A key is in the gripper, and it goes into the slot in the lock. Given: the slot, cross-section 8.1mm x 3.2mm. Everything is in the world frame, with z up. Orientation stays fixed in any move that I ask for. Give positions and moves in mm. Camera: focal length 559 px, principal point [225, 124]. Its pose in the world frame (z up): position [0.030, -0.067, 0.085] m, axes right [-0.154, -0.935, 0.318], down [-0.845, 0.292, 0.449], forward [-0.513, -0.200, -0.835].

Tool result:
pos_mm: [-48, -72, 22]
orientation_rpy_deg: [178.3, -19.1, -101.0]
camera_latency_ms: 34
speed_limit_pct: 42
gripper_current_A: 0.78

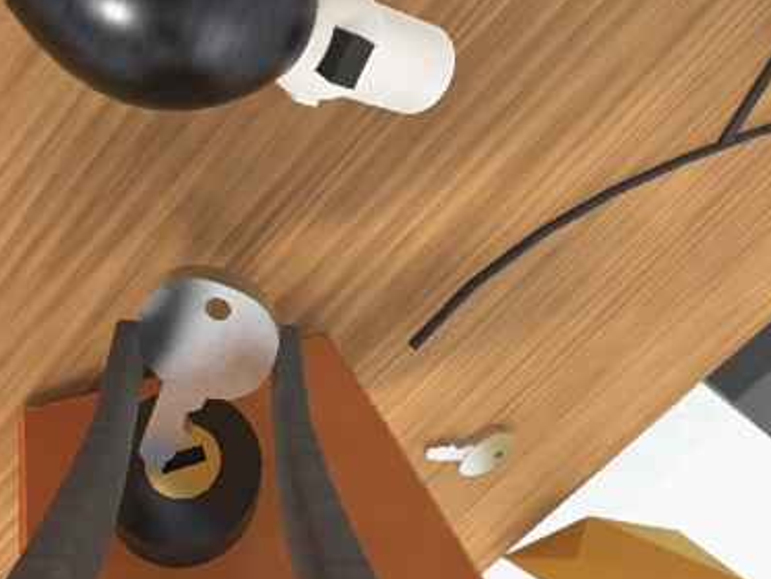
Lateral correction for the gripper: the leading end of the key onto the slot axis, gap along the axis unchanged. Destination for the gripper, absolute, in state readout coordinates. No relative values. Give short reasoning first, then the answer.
Now at [-48, -72, 22]
Move by [-1, -5, 0]
x: -48 - 1 = -49
y: -72 - 5 = -77
z: 22 + 0 = 22
=> [-49, -77, 22]
